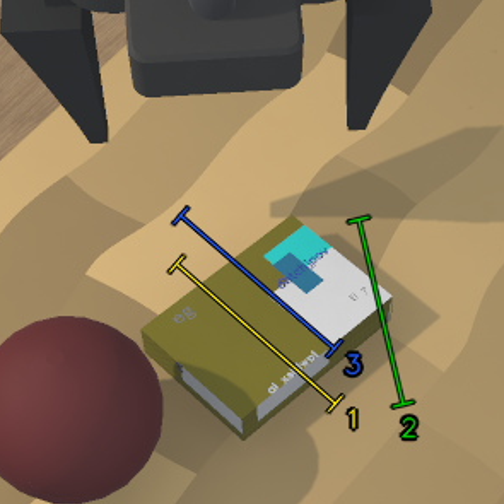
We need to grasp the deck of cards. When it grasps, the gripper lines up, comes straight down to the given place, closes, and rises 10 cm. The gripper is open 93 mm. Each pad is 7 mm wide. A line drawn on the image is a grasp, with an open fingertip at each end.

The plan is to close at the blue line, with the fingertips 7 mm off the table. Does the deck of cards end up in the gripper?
No.
